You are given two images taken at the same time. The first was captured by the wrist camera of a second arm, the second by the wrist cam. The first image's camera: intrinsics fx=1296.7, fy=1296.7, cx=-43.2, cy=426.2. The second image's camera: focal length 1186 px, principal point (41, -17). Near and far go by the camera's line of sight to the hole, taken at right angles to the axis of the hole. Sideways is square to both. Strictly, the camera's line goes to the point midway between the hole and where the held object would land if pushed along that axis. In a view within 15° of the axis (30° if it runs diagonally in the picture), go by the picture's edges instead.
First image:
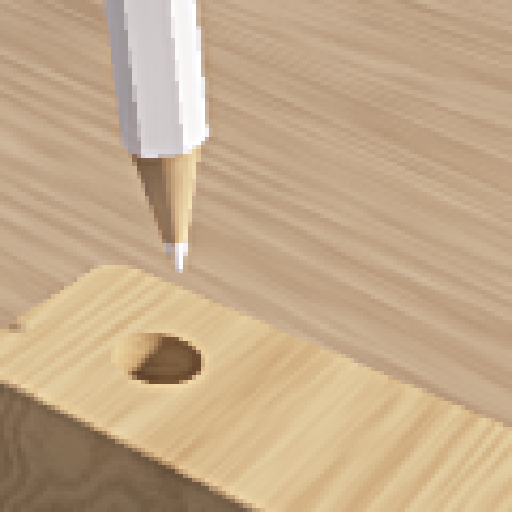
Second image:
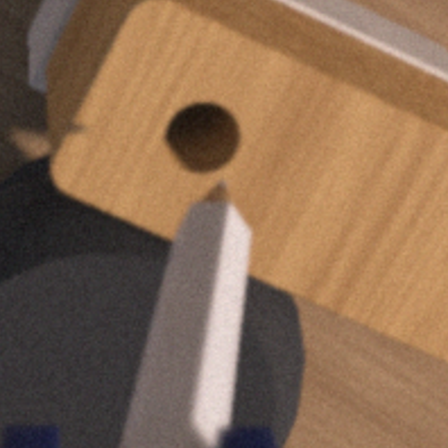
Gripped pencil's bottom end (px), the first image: (178, 269)
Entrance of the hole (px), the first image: (157, 357)
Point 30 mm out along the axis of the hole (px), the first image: (194, 118)
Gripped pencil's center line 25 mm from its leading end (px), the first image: (154, 48)
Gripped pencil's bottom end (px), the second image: (222, 182)
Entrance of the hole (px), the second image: (202, 138)
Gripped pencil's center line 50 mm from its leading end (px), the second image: (181, 400)
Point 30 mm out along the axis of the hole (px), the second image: (240, 237)
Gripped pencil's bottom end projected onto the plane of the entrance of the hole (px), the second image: (208, 144)
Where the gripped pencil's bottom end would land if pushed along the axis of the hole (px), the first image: (163, 363)

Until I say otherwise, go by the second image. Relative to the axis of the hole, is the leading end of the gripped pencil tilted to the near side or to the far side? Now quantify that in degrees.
Far side, 6 degrees

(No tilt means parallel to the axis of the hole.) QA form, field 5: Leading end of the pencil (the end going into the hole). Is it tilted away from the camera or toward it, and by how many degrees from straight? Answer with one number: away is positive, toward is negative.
6°

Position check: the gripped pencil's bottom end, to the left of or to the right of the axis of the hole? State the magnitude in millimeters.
Right, 0.4 mm

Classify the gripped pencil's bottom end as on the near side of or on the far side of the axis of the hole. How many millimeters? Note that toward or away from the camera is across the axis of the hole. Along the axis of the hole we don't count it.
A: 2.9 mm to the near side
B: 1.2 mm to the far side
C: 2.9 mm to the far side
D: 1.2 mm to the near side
B

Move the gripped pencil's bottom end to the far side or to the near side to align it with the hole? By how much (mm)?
Near side, 1.2 mm

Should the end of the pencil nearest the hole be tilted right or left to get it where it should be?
left

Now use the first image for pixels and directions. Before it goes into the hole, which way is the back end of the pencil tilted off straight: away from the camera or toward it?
The back end is tilted 2° away from the camera.

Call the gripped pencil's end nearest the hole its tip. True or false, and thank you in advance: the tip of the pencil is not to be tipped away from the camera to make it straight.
False
